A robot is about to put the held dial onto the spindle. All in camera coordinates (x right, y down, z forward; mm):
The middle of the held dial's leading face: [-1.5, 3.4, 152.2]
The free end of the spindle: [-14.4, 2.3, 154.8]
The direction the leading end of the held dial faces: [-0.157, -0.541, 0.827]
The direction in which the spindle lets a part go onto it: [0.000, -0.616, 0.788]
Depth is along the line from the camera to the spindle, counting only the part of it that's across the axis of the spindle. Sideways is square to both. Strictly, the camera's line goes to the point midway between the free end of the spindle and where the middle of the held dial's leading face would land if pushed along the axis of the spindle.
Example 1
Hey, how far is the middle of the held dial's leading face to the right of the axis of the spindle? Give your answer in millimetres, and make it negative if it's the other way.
12.8
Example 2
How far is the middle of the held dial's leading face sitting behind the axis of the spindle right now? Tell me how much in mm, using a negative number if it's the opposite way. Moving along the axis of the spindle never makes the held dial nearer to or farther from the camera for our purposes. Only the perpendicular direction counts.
-1.8
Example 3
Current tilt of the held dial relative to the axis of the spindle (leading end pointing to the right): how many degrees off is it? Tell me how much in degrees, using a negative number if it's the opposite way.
-9
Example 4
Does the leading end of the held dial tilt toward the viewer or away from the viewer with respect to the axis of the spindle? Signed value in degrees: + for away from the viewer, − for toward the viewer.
6
